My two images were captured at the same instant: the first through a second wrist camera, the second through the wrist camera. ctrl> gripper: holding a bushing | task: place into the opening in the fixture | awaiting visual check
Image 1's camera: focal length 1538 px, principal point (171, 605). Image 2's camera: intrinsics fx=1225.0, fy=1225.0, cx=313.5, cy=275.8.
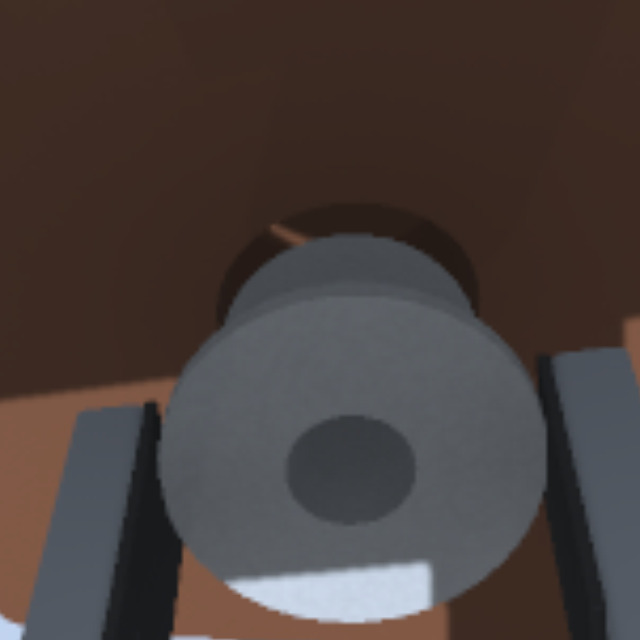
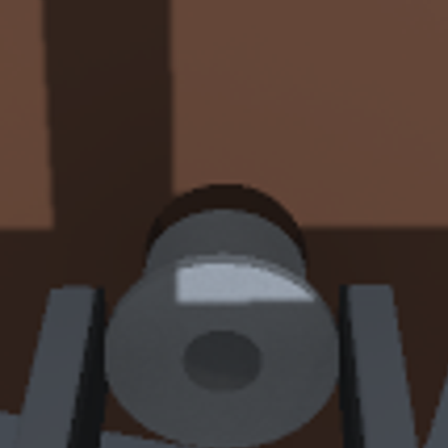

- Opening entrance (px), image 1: (347, 312)
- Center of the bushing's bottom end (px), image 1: (348, 353)
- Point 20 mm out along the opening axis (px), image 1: (359, 481)
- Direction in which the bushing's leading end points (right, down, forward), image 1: [0.08, -0.62, 0.78]
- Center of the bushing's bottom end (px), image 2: (225, 277)
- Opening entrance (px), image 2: (225, 260)
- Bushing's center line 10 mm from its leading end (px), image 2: (223, 323)
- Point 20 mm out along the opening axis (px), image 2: (220, 322)
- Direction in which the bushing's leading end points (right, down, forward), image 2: [-0.04, -0.57, 0.82]
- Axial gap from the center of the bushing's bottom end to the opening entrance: 5.5 mm
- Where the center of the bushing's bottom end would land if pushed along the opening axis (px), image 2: (226, 262)
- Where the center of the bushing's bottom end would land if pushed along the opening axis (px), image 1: (345, 310)

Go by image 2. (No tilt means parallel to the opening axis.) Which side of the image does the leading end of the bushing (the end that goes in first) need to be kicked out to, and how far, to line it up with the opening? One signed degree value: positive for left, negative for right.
-2.0°

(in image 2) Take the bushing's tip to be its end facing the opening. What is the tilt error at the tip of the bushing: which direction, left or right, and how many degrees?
Left, 2.0°

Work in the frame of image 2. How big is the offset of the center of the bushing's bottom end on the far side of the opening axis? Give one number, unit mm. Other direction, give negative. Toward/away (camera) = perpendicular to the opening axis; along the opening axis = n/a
0.2

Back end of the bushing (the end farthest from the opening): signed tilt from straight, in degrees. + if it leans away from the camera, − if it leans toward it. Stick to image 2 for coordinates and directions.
12.1°

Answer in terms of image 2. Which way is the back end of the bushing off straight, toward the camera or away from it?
Away from the camera, by 12.1°.

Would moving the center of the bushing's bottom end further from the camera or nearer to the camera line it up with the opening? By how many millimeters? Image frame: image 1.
0.2 mm further
